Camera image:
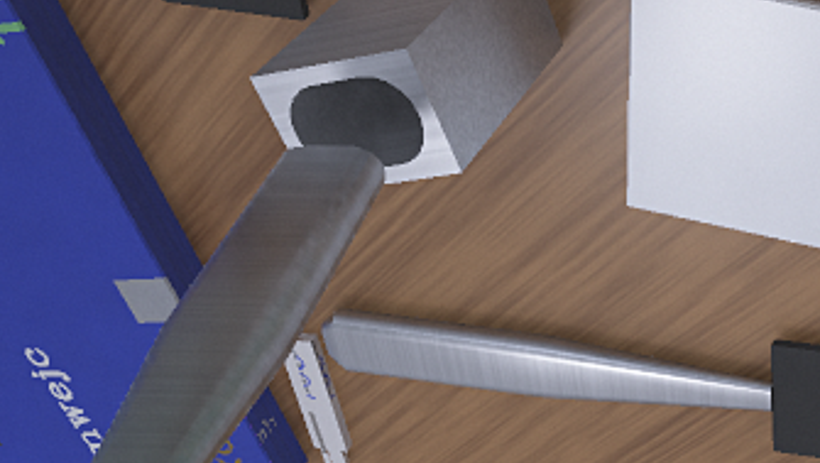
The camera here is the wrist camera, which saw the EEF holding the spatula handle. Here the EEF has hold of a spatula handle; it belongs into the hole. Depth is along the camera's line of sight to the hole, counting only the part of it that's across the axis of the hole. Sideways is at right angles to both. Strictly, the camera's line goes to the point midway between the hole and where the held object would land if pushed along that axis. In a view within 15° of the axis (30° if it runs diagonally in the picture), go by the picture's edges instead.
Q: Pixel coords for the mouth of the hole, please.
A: [356, 125]
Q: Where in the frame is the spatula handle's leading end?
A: [339, 159]
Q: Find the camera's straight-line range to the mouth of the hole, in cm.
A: 24.8 cm
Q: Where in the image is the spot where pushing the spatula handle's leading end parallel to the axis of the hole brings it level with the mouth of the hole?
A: [370, 126]
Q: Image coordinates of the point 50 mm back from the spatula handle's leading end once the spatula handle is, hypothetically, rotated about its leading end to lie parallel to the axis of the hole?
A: [174, 335]
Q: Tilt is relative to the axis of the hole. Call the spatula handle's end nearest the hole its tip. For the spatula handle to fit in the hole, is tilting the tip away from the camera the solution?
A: No
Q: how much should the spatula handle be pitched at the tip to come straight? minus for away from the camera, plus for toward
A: +10°
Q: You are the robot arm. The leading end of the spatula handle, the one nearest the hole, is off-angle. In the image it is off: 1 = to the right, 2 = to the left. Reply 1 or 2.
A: 2
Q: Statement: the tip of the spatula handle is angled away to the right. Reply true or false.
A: false
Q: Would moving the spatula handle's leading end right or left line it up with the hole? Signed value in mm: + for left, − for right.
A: +2
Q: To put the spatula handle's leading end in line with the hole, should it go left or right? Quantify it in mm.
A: Left, 2 mm
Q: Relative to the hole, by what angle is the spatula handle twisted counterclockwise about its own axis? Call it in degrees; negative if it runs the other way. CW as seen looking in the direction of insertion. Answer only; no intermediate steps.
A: -15
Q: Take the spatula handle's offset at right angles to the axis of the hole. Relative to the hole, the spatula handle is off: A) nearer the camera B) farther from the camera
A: A
